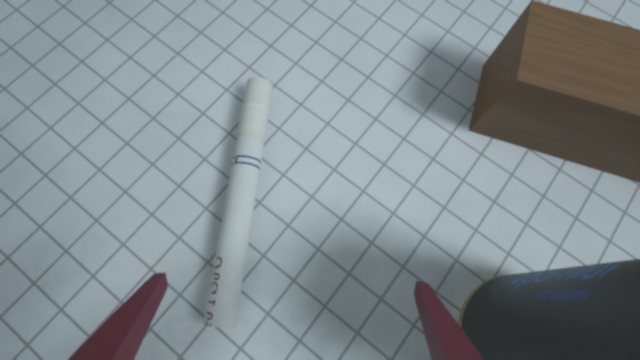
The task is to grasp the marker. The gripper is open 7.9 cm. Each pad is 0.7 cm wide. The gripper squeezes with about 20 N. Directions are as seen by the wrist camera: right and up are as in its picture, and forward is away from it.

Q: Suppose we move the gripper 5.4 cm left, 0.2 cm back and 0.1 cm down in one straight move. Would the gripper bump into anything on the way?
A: No.
